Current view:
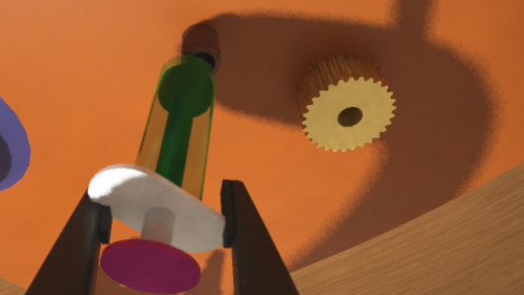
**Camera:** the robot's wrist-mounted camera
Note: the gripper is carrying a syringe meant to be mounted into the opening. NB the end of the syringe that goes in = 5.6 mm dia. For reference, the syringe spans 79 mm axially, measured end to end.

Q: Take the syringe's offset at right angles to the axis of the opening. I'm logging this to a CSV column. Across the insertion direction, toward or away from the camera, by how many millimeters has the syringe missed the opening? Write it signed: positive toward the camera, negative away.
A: 2.2
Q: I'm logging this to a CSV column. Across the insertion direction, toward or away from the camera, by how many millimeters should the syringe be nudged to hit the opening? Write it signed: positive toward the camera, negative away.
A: -2.2
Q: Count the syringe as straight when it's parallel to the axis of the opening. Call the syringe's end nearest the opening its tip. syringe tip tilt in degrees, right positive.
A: 7
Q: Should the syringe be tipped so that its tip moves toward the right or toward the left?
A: Its tip should move toward the left.
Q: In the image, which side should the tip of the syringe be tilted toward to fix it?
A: Left
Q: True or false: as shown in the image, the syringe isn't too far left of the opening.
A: False
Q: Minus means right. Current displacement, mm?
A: 3.2 mm
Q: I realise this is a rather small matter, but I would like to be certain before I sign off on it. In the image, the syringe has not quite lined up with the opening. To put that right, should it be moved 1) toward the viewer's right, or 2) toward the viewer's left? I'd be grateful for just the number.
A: 1
